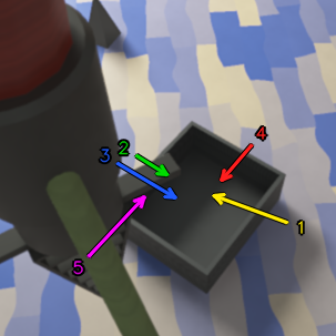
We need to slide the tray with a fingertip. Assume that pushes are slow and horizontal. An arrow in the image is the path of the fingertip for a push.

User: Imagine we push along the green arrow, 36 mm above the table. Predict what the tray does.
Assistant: It slides along with almost no turn.
